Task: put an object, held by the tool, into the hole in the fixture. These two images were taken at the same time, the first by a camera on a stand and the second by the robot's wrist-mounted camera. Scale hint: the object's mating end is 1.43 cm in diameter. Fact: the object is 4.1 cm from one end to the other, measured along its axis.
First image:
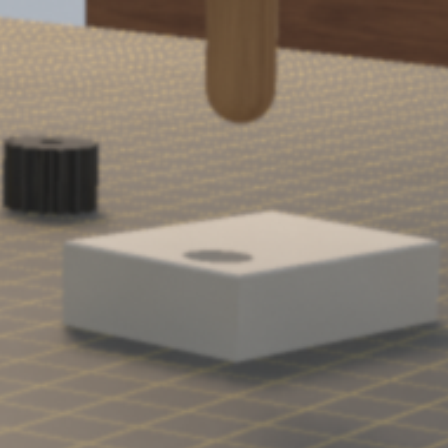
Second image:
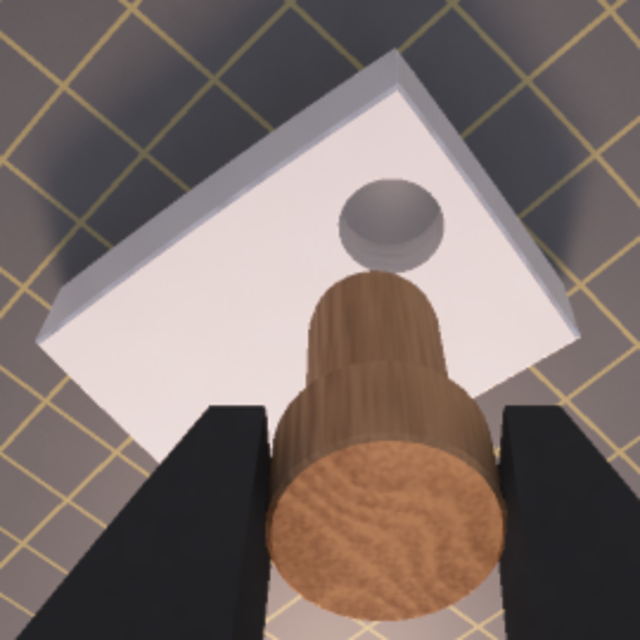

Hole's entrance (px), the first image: (218, 256)
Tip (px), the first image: (239, 122)
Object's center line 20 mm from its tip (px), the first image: (242, 23)
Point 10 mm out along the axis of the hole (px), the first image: (219, 208)
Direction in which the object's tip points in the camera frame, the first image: [-0.06, 0.94, 0.34]
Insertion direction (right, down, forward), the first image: [-0.06, 0.96, 0.28]
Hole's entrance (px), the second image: (391, 227)
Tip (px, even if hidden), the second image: (372, 306)
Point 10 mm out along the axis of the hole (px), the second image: (393, 260)
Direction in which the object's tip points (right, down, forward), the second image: [-0.04, -0.56, 0.83]
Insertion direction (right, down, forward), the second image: [-0.02, -0.60, 0.80]
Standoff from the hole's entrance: 27.9 mm
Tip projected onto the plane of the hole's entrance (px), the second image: (370, 206)
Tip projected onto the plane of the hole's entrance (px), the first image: (235, 259)

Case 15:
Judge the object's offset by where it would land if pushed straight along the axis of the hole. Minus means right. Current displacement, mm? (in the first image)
-3.6 mm

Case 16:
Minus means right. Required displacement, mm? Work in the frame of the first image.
3.6 mm

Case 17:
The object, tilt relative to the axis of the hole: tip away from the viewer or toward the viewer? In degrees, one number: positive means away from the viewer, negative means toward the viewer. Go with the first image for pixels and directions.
3

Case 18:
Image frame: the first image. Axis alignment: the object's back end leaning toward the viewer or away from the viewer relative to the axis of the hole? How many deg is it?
Toward, 3°

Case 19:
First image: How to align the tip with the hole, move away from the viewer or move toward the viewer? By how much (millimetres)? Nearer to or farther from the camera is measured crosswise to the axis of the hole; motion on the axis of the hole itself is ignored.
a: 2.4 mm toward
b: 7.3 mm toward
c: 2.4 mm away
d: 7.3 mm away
c

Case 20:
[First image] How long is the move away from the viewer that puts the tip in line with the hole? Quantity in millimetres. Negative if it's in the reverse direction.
2.4

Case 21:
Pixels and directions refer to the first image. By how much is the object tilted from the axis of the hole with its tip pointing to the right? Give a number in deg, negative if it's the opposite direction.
0

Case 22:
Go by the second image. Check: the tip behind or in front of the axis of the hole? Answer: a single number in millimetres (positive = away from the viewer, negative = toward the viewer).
-3.3
